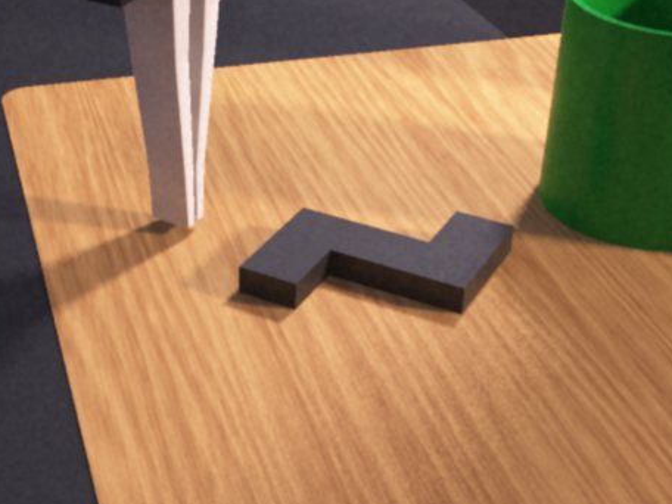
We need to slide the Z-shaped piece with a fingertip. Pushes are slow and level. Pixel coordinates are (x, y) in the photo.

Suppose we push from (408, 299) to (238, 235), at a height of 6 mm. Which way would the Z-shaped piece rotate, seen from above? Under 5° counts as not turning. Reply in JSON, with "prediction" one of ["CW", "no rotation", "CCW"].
{"prediction": "CW"}
